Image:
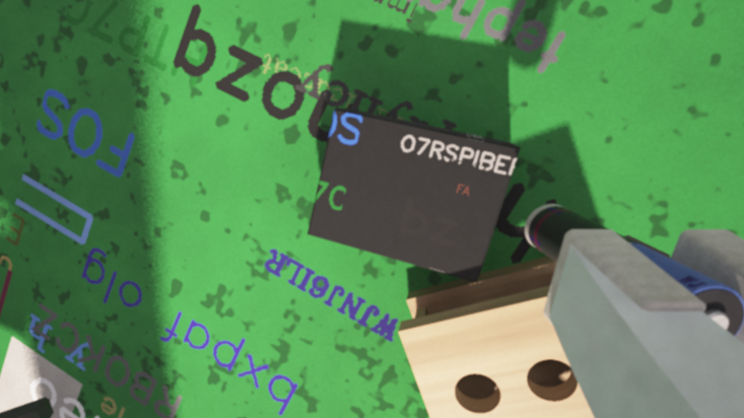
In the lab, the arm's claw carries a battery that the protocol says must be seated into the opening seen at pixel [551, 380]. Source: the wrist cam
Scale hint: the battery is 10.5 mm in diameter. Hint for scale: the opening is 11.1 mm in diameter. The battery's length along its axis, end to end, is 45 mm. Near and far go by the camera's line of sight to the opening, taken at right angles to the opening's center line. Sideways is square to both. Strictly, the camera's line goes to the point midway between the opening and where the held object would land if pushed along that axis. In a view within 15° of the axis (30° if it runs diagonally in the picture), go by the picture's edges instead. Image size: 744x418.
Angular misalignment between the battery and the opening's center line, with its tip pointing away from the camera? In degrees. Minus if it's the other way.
-13
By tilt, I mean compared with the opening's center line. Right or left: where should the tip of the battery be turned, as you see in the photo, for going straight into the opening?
right
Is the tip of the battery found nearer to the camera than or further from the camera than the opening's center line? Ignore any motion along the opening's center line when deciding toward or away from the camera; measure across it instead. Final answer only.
nearer
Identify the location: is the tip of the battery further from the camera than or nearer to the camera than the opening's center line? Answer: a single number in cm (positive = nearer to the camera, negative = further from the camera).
+3.7
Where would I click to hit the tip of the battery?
(547, 226)
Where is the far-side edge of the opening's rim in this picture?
(561, 400)
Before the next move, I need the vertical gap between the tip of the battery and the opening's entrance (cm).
0.5
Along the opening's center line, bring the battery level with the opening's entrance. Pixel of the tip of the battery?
(543, 221)
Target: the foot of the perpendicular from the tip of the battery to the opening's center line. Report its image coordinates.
(555, 391)
